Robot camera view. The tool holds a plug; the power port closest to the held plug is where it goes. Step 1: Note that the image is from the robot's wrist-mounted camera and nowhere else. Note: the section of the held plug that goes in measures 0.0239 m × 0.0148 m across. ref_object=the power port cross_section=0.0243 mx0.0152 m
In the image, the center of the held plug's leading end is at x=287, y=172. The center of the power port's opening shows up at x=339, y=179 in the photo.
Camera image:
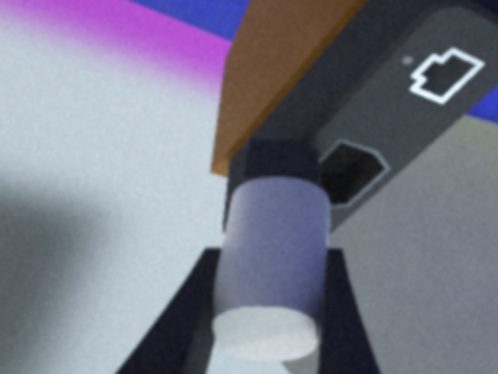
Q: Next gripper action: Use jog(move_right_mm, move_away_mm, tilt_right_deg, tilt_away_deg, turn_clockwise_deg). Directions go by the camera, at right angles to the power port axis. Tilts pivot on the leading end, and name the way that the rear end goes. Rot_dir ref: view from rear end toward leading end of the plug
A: jog(12.0, 6.8, 5, 0, 32)
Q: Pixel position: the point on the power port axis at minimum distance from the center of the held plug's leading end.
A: x=340, y=186
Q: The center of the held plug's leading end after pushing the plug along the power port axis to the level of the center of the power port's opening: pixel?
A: x=287, y=164
